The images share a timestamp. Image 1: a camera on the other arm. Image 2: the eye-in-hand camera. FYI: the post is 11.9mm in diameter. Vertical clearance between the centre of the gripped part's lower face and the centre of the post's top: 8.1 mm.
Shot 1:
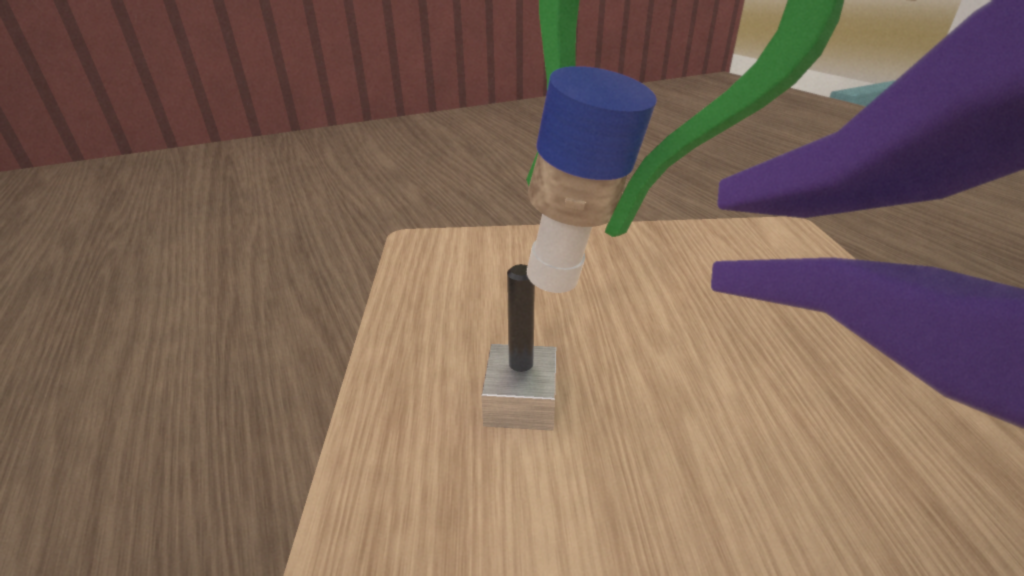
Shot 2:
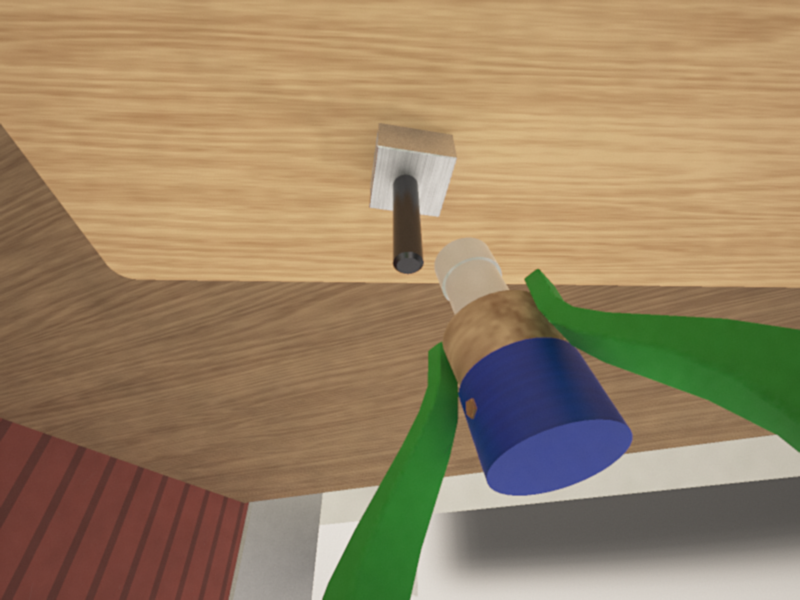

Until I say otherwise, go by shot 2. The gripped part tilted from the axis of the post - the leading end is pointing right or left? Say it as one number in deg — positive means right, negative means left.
-10
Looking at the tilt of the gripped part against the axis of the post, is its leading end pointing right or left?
Left
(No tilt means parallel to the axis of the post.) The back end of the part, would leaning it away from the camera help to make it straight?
Yes
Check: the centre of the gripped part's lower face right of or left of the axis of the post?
Right
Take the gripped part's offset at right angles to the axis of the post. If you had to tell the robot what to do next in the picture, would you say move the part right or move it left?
I'd say move it left.
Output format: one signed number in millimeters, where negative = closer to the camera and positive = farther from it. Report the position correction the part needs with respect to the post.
7.7
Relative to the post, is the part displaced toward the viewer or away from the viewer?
Toward the viewer
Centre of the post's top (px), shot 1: (521, 269)
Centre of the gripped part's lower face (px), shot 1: (552, 275)
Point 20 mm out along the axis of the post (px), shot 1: (521, 226)
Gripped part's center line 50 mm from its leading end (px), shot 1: (584, 157)
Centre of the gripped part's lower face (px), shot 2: (462, 261)
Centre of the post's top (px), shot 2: (408, 266)
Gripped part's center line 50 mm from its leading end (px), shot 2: (517, 377)
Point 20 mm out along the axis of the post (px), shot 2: (409, 307)
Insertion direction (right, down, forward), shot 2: [-0.01, -0.77, 0.64]
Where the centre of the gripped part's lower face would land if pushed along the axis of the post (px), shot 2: (459, 245)
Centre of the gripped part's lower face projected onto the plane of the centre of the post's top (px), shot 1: (551, 293)
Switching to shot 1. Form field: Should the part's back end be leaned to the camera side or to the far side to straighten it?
The back end should be leaned 8° to the far side.
